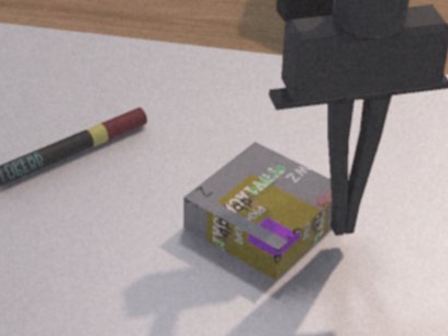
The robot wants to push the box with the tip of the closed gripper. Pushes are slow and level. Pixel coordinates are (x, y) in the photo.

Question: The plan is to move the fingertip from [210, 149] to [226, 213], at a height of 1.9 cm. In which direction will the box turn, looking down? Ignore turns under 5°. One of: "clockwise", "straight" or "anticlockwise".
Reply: anticlockwise
